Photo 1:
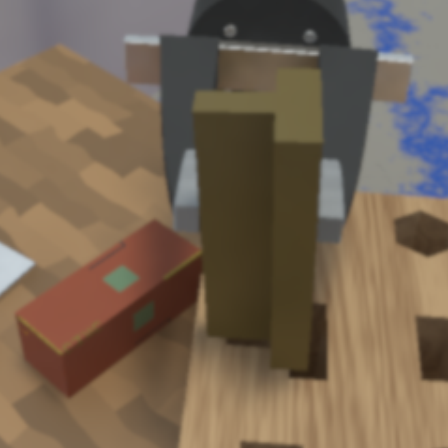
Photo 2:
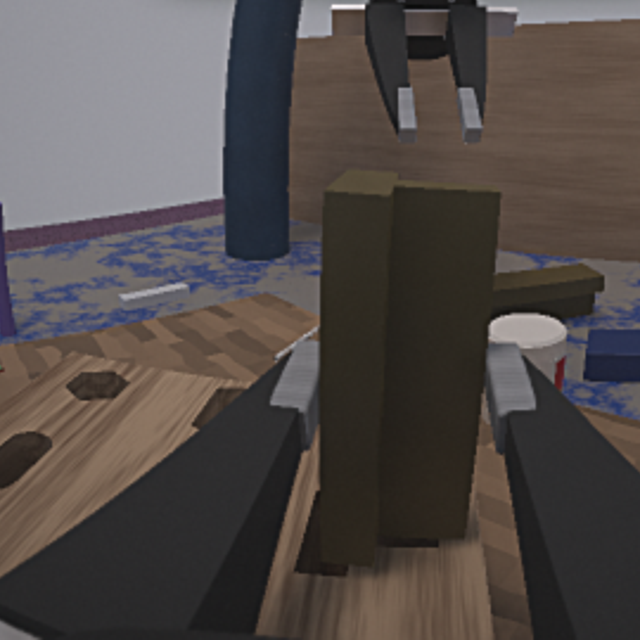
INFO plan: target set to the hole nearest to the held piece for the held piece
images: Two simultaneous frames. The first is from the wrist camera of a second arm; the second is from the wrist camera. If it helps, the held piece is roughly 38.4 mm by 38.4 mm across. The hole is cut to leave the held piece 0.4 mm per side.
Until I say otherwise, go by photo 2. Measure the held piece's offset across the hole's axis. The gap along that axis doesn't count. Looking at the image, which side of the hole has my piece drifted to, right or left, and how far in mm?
Right, 8 mm
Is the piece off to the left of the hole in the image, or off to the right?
It's off to the right.
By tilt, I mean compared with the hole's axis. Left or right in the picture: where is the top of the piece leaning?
Right
